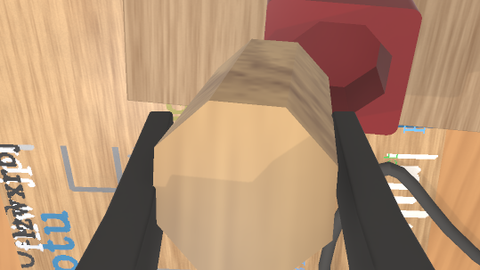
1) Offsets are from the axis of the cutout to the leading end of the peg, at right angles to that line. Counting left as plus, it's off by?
19.0 mm

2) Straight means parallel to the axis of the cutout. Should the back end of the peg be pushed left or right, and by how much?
Right, 2°

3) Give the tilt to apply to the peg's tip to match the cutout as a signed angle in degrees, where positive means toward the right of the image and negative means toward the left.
-2°

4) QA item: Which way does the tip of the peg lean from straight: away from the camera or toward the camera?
The tip leans 18° away from the camera.

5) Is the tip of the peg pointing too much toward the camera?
No
